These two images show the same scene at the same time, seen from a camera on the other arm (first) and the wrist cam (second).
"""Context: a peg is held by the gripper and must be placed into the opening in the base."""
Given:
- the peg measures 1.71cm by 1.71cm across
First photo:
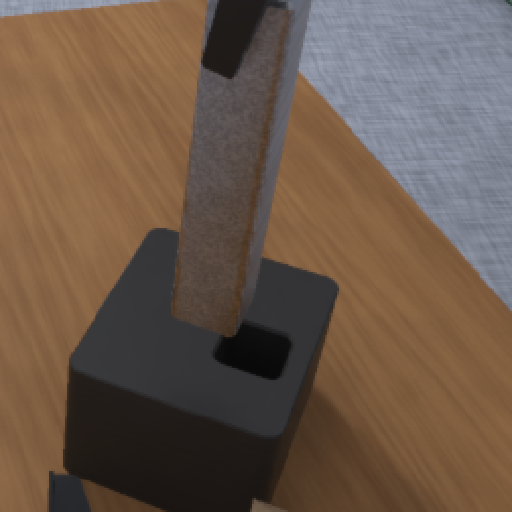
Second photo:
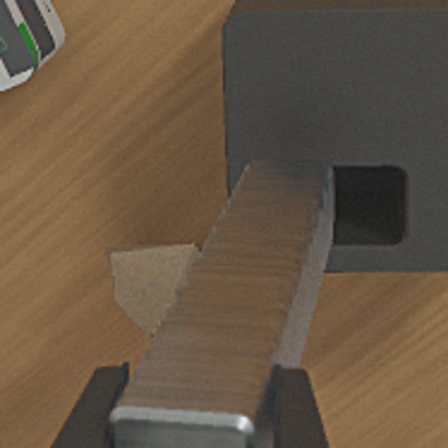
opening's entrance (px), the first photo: (253, 347)
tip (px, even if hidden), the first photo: (212, 306)
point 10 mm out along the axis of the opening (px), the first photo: (259, 320)
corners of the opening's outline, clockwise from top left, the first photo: (231, 317), (295, 337), (277, 380), (211, 358)
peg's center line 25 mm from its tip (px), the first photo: (223, 235)
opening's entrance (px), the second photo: (363, 207)
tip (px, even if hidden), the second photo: (290, 200)
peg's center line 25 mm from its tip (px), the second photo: (271, 249)
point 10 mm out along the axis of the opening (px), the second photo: (364, 224)
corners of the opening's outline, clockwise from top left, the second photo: (321, 168), (405, 168), (404, 246), (322, 247)
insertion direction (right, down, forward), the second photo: [0.04, -0.26, 0.96]
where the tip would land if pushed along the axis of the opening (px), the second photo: (293, 164)
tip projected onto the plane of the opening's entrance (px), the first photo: (200, 371)
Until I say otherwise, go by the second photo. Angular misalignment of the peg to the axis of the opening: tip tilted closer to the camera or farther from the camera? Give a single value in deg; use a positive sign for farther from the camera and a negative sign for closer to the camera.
-1
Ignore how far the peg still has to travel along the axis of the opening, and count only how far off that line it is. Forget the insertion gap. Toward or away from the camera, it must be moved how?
Away from the camera
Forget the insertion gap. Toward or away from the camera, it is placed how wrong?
Too much toward the camera
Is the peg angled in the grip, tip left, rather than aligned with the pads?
no
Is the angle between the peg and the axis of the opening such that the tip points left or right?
right
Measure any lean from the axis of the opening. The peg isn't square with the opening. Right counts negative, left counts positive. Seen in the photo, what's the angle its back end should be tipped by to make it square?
-6°
